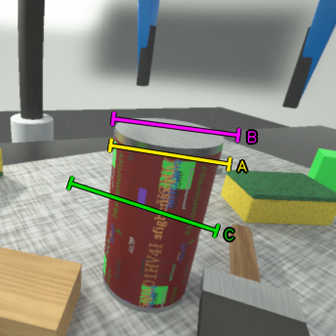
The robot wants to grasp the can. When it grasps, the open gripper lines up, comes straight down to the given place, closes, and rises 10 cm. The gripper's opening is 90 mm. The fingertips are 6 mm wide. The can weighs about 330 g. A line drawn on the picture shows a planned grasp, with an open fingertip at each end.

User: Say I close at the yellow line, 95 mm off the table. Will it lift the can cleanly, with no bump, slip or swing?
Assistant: No
